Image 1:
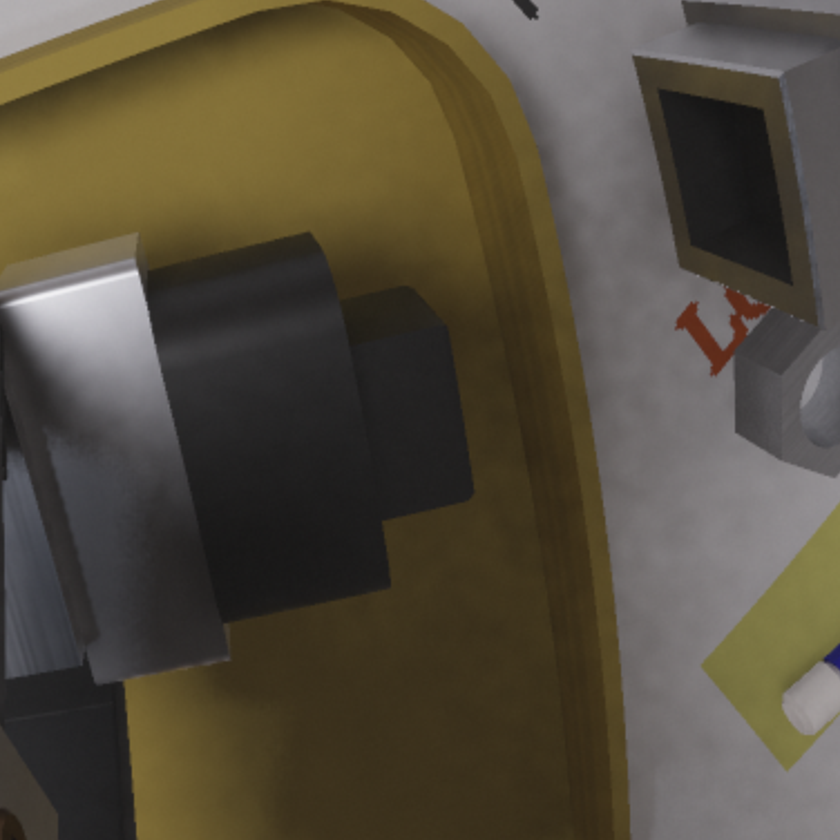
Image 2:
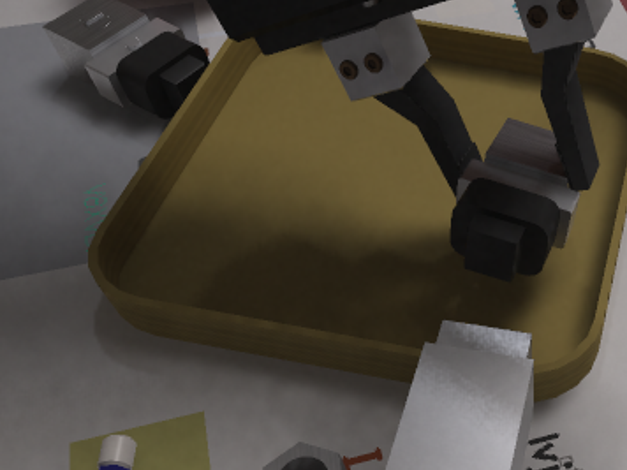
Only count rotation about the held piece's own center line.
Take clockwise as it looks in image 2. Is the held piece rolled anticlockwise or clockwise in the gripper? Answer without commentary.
clockwise
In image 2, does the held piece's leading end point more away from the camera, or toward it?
toward
